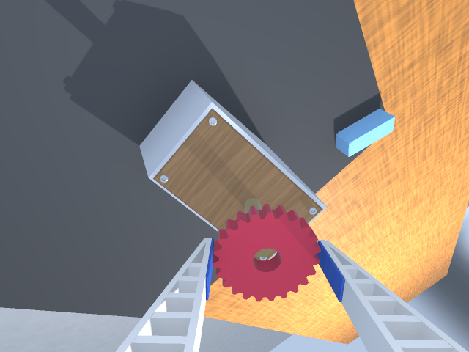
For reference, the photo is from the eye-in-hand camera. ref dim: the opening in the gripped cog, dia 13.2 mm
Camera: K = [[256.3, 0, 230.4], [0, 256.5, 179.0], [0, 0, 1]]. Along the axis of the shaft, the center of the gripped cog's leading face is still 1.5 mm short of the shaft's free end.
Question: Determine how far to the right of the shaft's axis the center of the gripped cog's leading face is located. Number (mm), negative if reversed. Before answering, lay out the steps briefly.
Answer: Leading end at (264, 249), shaft at (262, 248)
Gap along the axis ≈ 1.5 mm
Pushed straight on, it lands at (263, 247)
Its miss has a component of 1.8 px to the right
Scale that way ≈ 2.04 px/mm
Offset = 1.8 / 2.04 = 0.9 mm
=> +0.9
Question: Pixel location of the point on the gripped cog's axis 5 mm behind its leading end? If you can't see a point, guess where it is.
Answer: (266, 256)
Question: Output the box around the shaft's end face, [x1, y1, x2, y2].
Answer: [251, 238, 272, 257]
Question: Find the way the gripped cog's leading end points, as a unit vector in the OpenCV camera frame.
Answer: [-0.04, -0.36, 0.93]
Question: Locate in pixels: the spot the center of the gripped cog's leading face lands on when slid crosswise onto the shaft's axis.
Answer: (262, 249)
